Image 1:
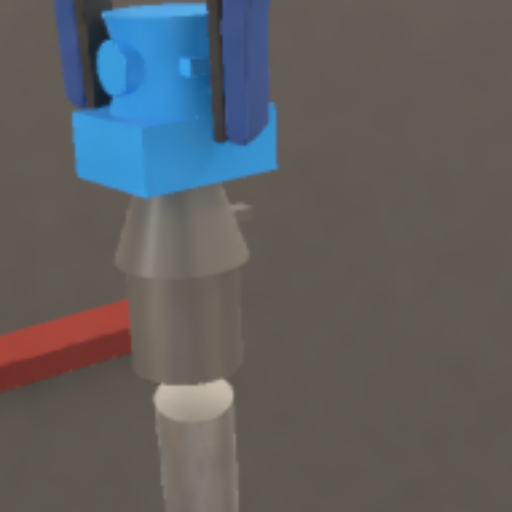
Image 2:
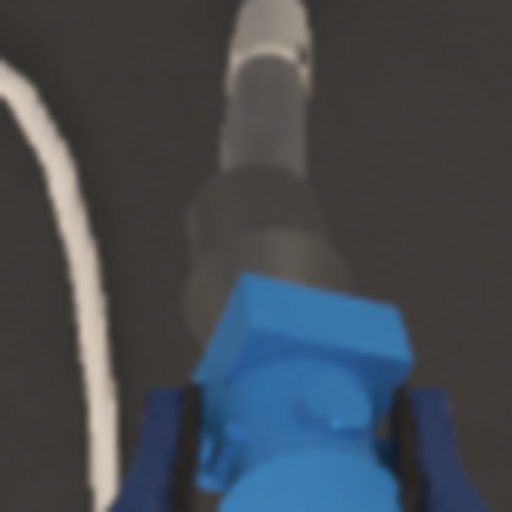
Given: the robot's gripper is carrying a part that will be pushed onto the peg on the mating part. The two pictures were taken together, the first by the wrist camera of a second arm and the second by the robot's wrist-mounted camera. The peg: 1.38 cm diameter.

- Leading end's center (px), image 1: (188, 364)
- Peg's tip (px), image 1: (193, 396)
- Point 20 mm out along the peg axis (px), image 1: (186, 301)
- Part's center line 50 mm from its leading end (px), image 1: (170, 61)
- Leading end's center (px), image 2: (253, 217)
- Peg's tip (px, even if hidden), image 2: (259, 207)
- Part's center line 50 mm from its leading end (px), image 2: (301, 467)
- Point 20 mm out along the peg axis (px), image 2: (256, 262)
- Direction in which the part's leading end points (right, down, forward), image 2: [-0.13, -0.48, 0.87]
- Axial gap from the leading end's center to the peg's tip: 9 mm
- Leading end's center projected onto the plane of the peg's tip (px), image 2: (255, 194)
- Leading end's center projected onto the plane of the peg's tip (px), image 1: (191, 403)

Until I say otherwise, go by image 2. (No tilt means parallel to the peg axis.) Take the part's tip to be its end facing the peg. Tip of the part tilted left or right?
Left

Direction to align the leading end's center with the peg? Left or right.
Right

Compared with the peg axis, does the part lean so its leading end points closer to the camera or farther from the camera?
Closer

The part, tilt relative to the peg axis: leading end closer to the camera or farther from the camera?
Closer

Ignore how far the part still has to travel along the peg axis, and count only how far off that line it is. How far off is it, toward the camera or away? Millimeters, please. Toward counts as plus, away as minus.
+2 mm

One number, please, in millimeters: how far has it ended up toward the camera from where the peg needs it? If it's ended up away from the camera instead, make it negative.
+2 mm

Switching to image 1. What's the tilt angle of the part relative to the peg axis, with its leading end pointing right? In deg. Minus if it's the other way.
-1

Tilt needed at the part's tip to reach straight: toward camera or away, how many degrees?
Away, 14°

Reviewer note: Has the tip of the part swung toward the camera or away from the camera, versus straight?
The tip has swung 14° toward the camera.
